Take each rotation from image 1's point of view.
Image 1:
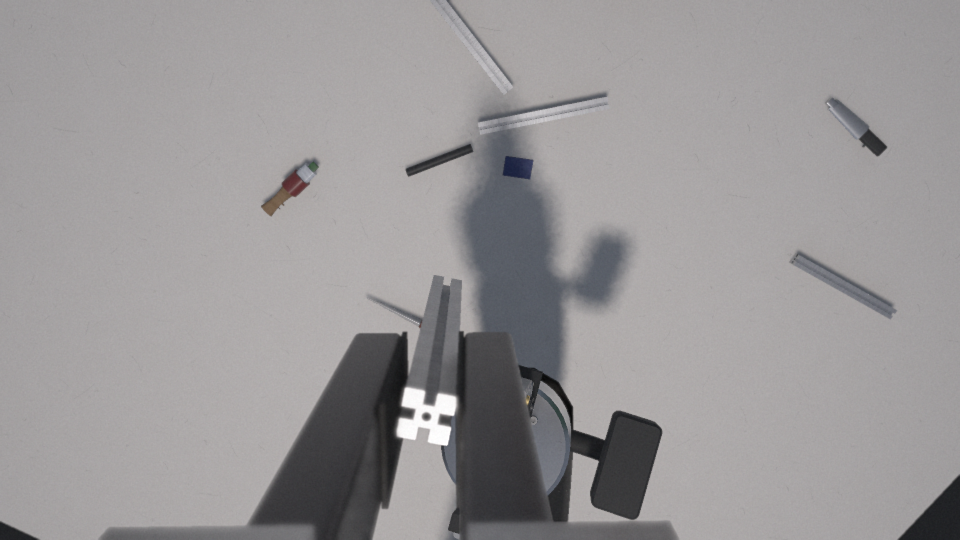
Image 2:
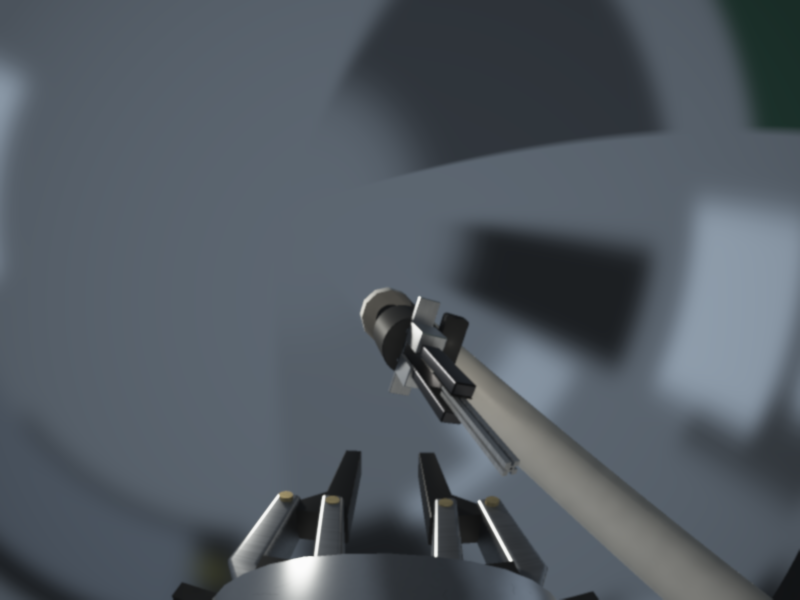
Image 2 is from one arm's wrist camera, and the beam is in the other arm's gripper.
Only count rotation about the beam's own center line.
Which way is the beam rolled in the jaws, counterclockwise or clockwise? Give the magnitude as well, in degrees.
Clockwise, 12 degrees
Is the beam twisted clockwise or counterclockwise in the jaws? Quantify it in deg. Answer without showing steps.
Clockwise, 12 degrees
